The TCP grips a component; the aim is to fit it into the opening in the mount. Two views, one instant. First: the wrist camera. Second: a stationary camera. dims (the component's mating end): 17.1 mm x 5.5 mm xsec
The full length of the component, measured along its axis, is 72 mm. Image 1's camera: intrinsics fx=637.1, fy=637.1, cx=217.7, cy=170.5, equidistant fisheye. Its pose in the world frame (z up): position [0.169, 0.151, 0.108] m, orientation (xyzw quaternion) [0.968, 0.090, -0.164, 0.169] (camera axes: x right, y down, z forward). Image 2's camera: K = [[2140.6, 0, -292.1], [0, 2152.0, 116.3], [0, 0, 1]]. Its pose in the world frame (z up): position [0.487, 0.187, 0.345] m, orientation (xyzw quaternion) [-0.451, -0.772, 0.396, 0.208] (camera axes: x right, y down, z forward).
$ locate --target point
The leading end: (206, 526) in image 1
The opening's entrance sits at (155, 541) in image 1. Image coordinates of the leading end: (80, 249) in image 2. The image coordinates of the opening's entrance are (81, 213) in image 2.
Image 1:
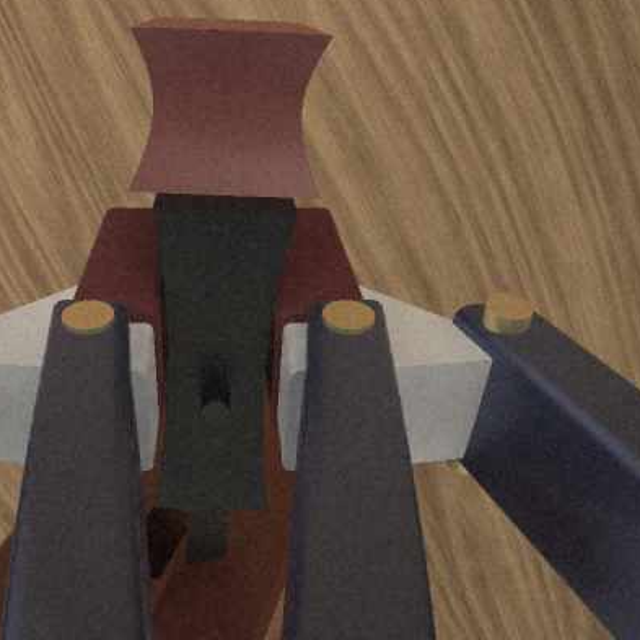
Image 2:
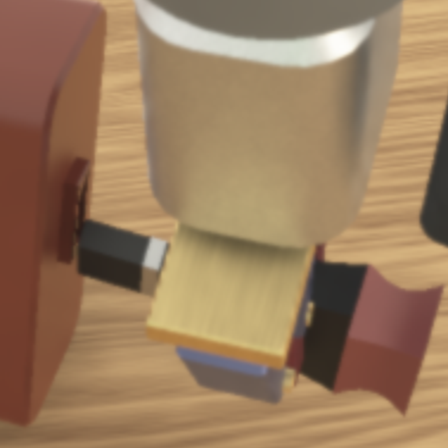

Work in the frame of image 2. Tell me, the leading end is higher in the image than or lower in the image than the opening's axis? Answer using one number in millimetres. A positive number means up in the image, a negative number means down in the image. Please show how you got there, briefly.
Leading end at (80, 249), opening at (81, 213)
Gap along the axis ≈ 2.0 mm
Pushed straight in, it lands at (71, 246)
Its miss has a component of 35.2 px down in the image
Scale that way ≈ 4.73 px/mm
Offset = 35.2 / 4.73 = 7.4 mm
Answer: -7.4
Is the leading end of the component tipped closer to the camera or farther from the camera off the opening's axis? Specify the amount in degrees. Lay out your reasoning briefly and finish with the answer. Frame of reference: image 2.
If it were straight, the component would be seen about 80° from end-on
It's seen about 82° from end-on
Its tail end leans 82 - 80 = 2° farther from the camera, so its leading end points closer to the camera
Answer: 2° closer
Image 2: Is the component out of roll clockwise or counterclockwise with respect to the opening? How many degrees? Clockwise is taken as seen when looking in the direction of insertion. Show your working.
Across its leading end, its midline runs from (76, 259) to (84, 238)
Matched to the opening, that would run from (77, 256) to (84, 241)
So it's rolled about 20° counterclockwise
Answer: 20° counterclockwise
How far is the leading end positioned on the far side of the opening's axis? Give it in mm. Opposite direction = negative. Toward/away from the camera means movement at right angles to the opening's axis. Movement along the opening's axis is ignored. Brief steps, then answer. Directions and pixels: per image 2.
Image 2: leading end at (80, 249), opening at (81, 213)
Image 1: leading end at (206, 526), opening at (155, 541)
Let g be the gap along the axis, d the offset away from image 2's camera, and s the offset downward in image 2
s ≈ 7.4 mm
In image 2 it looks 1.6 mm out along the axis: 0.98 g + 0.17 d = 1.6
In image 1 it looks 1.7 mm out along the axis: 0.62 g + 0.73 d + 0.29 s = 1.7
Solving: g = 2.0 mm, d = -2.3 mm
Answer: -2.3
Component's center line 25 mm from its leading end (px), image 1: (212, 398)
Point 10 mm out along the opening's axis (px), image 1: (152, 499)
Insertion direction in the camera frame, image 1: [-0.01, 0.95, 0.32]
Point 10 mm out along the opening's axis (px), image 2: (127, 224)
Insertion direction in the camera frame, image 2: [-0.91, -0.22, 0.35]
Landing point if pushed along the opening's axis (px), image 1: (206, 534)
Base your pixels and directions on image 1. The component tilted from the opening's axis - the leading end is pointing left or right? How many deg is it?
2° left
